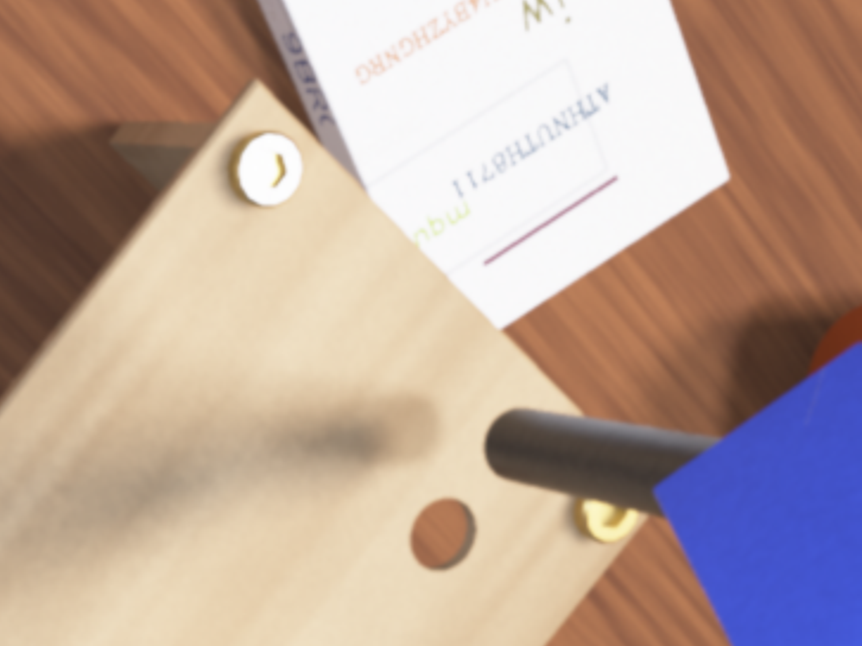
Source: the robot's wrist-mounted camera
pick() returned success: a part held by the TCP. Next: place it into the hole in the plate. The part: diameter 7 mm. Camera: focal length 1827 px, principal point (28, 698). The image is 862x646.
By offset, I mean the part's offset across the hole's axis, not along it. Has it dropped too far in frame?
No
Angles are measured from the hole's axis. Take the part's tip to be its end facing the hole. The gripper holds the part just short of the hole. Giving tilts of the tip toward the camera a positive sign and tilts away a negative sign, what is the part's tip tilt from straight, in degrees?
-6°
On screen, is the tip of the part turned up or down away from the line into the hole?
down
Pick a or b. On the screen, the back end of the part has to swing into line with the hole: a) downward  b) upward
a
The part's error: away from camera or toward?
Toward the camera.
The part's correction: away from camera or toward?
Away from the camera.
